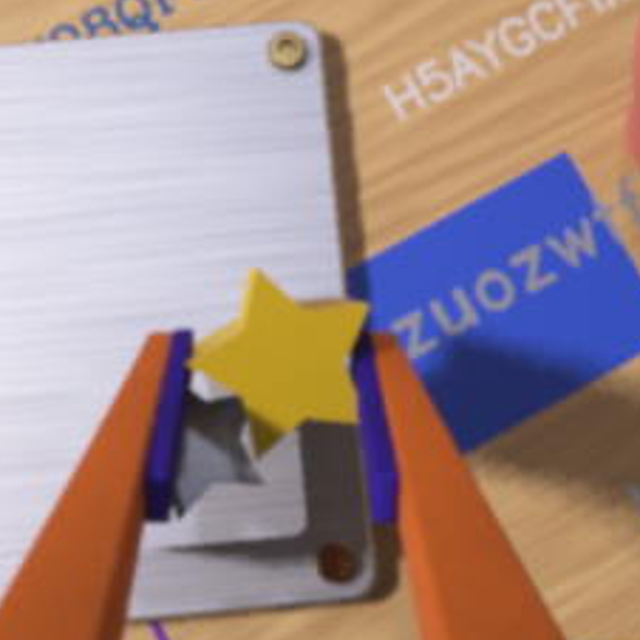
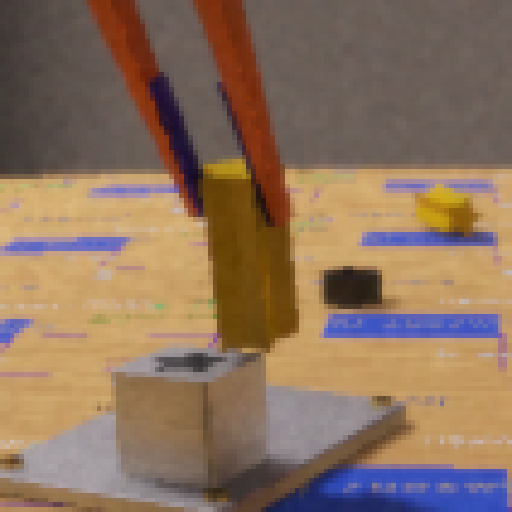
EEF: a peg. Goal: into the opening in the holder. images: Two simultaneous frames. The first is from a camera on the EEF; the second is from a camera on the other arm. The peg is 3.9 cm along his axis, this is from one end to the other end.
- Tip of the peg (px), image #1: (272, 342)
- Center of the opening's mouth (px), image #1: (196, 443)
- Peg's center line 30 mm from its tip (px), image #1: (283, 358)
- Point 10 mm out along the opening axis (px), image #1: (191, 439)
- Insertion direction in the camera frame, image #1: [0.00, 0.19, 0.98]
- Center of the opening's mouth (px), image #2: (188, 362)
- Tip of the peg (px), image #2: (256, 338)
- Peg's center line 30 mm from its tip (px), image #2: (242, 208)
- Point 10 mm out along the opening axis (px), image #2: (186, 317)
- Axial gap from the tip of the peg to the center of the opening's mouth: 3.8 mm
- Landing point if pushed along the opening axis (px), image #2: (257, 354)
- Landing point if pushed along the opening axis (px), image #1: (272, 346)

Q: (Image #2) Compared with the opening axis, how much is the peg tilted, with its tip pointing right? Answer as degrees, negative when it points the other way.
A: 4

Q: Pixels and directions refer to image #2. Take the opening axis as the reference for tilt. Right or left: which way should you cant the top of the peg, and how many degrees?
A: Right, 4 degrees

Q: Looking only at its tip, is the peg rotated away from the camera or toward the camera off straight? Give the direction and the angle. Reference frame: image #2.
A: Away from the camera, 9°

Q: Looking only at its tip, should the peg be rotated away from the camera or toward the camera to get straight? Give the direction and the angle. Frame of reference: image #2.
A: Toward the camera, 9°

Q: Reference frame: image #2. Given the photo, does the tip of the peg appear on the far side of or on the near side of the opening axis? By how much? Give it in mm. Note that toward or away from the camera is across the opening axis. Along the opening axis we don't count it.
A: Far side, 3.5 mm

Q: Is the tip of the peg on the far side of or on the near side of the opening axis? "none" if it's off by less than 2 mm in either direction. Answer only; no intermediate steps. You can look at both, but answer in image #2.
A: Far side

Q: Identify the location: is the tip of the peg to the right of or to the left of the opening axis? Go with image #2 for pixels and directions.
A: Right

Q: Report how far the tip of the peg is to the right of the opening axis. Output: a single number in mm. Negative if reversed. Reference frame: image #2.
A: 15.0

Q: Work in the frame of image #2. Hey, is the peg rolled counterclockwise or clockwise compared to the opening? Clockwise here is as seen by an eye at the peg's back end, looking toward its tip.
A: Clockwise

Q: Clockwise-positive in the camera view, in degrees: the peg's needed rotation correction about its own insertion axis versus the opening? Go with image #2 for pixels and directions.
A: -5°
